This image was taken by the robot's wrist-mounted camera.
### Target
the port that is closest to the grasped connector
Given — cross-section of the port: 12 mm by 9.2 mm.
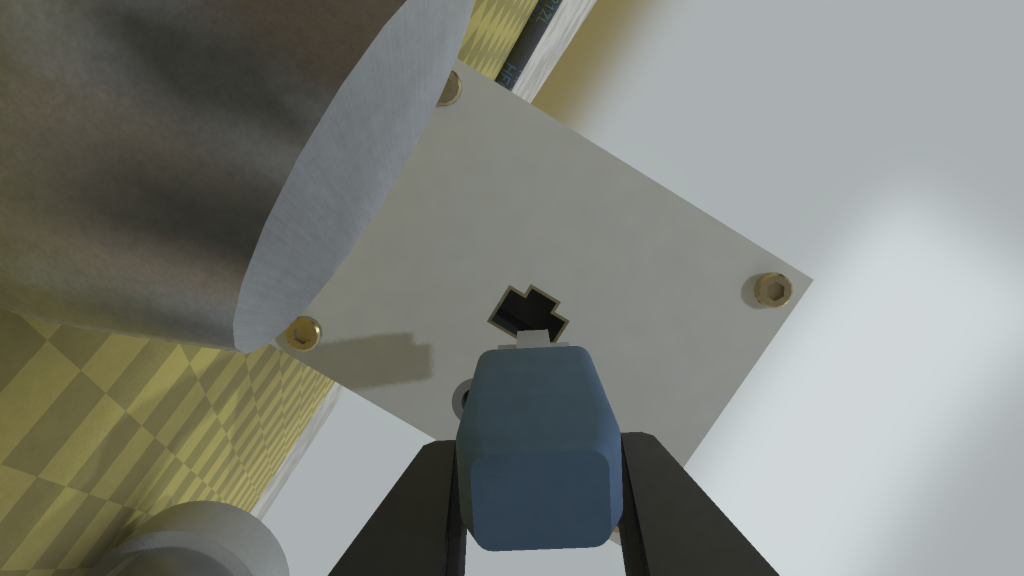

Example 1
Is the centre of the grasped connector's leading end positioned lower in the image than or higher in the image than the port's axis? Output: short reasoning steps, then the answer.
Leading end at [534, 362], port at [528, 321]
Gap along the axis ≈ 16.1 mm
Pushed straight in, it lands at [533, 339]
Its miss has a component of 17.8 px down in the image
Scale that way ≈ 5.2 px/mm
Offset = 17.8 / 5.2 = 3.4 mm
=> lower
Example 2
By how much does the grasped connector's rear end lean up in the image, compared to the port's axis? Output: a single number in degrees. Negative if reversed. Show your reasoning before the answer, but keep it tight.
Leading end at [534, 362]
50 mm back along its center line: [540, 490]
If it were straight, that would be at [538, 509]
The difference has a component of 19.2 px up in the image
At about 9.91 px/mm, that's 19.2 / 9.91 = 1.9 mm
Its rear end leans asin(1.9 / 50) = 2° that way, so its leading end points down in the image
=> 2
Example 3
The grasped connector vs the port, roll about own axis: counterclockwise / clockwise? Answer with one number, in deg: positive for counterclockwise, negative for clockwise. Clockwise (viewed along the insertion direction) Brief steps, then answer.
Across its leading end, its midline runs from [499, 364] to [569, 361]
Matched to the port, that would run from [504, 344] to [564, 380]
So it's rolled about 34° counterclockwise
=> 34
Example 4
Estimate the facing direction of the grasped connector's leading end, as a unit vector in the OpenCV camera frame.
[0.02, -0.13, 0.99]
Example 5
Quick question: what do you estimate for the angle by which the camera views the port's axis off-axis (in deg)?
13°
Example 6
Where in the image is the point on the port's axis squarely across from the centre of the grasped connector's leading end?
[528, 342]
